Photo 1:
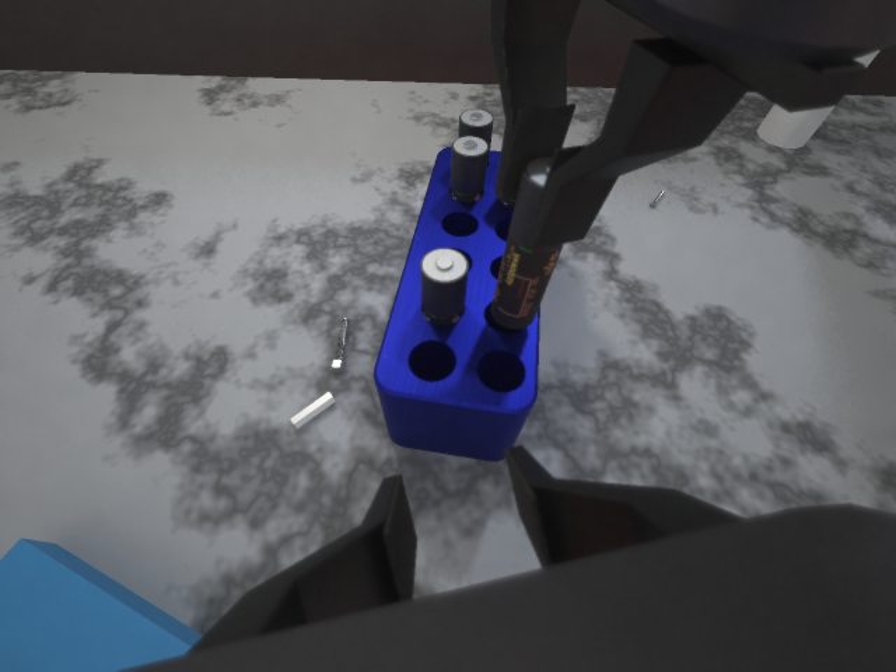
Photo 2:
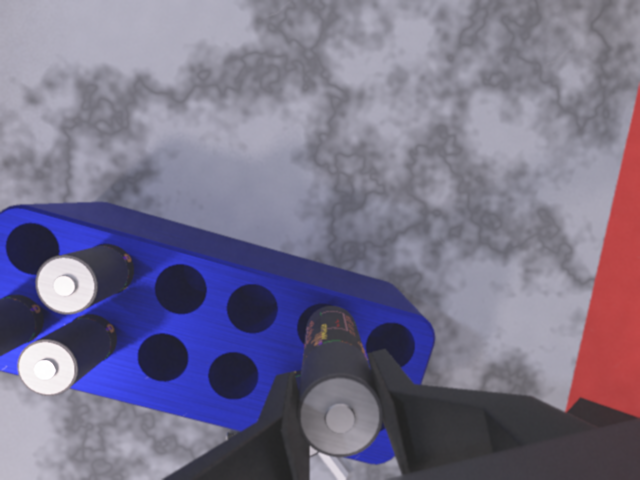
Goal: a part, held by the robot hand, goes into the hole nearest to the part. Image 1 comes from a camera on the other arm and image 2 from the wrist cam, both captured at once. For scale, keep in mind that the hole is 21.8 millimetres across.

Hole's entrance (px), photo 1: [506, 315]
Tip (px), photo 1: [512, 312]
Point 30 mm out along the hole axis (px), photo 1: [517, 272]
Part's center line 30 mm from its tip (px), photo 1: [527, 264]
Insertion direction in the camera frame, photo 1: [-0.02, 0.55, 0.83]
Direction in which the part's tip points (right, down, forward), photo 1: [-0.05, 0.58, 0.81]
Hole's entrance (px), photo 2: [322, 327]
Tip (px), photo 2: [331, 330]
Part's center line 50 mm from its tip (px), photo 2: [336, 381]
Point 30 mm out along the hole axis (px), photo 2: [325, 355]
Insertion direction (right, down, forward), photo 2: [-0.03, -0.11, 0.99]
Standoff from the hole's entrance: 7 mm
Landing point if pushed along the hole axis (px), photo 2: [330, 324]
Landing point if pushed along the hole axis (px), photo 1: [510, 321]

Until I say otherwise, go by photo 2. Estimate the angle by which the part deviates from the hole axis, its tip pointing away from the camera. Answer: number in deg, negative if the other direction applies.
3

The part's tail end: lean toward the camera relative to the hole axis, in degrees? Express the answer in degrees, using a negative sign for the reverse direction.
3

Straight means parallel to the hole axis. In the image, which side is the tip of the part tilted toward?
Right

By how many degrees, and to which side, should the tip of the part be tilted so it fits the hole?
2° to the left

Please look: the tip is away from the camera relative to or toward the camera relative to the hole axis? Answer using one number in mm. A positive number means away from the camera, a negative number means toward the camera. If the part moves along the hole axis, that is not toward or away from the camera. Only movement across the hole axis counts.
-1

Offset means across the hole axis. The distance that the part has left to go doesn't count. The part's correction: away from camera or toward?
Away from the camera.

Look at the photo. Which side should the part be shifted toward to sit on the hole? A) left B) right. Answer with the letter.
A

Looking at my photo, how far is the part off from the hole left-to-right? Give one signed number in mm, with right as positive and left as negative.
+4 mm
